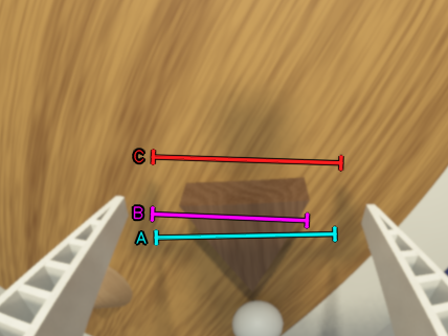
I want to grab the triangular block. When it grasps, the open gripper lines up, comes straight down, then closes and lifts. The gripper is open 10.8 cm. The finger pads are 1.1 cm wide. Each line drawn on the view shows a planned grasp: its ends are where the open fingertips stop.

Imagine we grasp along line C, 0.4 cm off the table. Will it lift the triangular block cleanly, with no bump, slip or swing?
No.
